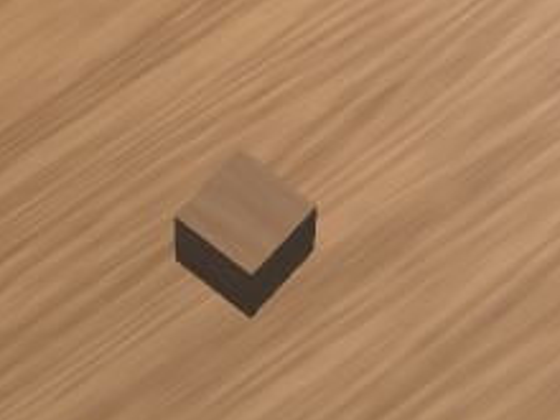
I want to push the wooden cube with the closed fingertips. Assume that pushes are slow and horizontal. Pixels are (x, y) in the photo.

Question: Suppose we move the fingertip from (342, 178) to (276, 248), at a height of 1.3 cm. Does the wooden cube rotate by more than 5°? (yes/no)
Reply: yes
